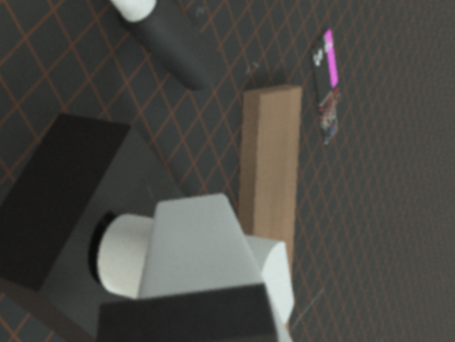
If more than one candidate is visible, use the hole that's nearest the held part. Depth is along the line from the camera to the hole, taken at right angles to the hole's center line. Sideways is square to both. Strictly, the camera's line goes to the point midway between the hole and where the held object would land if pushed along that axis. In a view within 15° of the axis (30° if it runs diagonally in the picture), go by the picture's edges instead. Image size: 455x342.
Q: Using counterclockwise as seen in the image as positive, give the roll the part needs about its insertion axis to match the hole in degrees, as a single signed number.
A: 29

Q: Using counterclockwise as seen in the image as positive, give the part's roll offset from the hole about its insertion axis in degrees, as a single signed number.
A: -29

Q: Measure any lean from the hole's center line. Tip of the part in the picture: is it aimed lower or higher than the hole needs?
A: lower

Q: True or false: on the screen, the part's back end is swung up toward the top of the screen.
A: True

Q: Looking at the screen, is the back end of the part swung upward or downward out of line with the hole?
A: upward

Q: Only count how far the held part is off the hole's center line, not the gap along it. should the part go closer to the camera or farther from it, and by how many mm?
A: closer to the camera, 3.4 mm

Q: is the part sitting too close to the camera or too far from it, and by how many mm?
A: too far from the camera, 3.4 mm

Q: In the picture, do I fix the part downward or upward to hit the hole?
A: Fix it upward in the picture.

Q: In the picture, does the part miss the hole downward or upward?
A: It misses downward in the picture.
